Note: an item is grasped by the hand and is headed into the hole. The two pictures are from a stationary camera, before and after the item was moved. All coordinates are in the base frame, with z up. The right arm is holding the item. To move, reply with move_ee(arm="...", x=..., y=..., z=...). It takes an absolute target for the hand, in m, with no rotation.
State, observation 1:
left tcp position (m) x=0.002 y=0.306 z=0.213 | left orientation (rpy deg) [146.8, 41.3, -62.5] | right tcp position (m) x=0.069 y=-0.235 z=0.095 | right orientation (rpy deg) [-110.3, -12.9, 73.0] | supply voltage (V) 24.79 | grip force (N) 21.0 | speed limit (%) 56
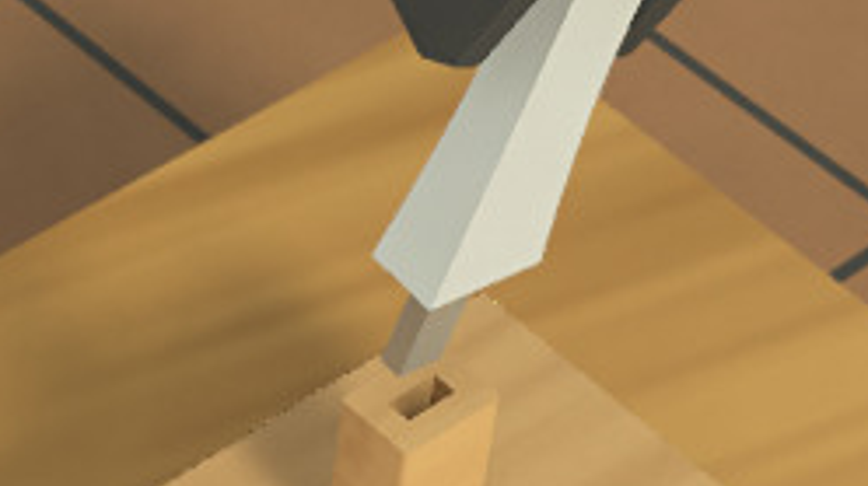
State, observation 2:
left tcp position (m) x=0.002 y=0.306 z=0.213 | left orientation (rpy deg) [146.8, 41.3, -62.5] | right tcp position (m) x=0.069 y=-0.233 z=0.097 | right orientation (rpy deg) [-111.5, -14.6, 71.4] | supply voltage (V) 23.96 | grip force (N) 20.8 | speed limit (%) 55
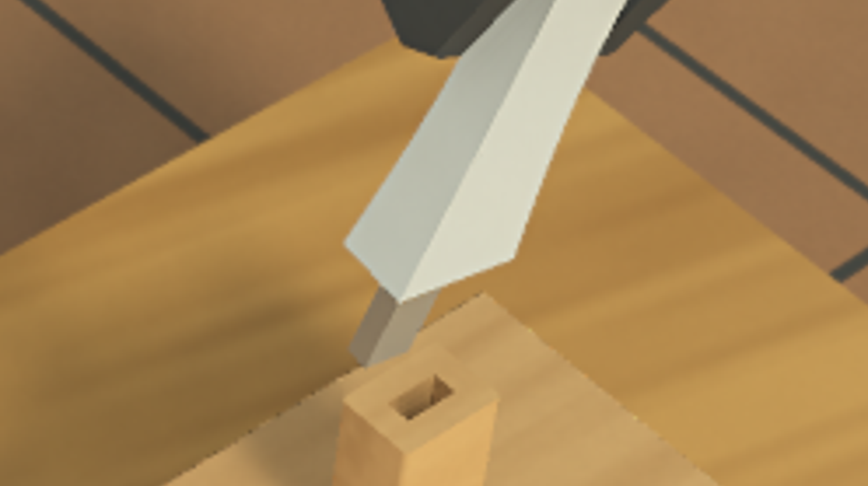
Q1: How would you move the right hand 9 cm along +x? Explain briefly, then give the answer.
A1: Now at x=0.069 y=-0.233 z=0.097
Move by x=0.090 y=0.000 z=0.000
x: 0.069 + 0.090 = 0.159
y: -0.233 + 0.000 = -0.233
z: 0.097 + 0.000 = 0.097
Answer: move_ee(arm="right", x=0.159, y=-0.233, z=0.097)
